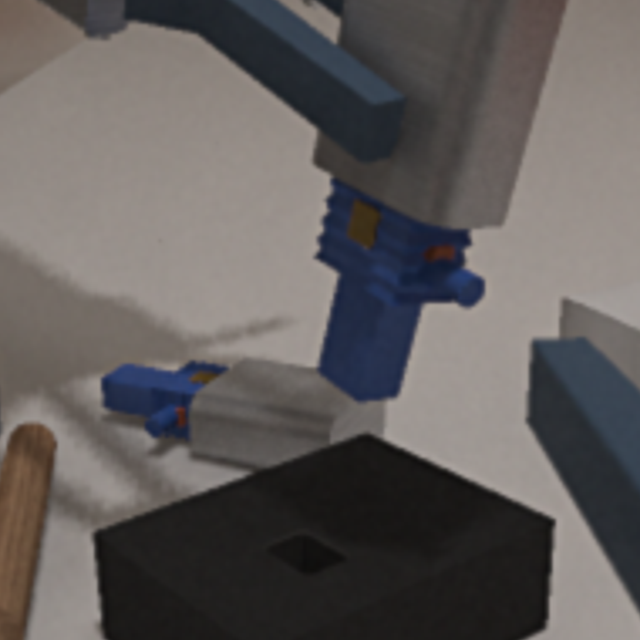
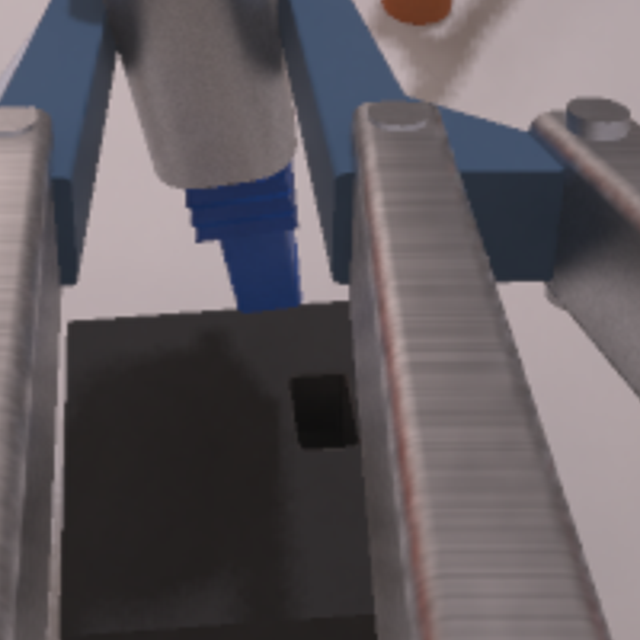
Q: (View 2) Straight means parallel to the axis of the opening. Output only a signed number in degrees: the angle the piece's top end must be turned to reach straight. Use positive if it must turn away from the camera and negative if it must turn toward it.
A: -7
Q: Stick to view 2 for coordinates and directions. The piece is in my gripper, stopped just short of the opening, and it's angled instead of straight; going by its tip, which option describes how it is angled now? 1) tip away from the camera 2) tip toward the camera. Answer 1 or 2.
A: 2
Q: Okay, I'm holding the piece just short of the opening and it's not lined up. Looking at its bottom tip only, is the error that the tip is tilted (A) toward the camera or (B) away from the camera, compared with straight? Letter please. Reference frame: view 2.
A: A
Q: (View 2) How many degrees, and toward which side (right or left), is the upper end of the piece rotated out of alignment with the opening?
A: 11° to the left
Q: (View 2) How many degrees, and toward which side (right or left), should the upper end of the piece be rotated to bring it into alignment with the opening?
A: 11° to the right
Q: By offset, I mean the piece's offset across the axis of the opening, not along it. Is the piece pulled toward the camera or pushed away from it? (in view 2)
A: pushed
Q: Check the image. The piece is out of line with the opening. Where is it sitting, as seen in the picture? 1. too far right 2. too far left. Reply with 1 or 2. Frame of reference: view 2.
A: 2
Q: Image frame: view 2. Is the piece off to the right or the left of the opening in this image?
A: The left
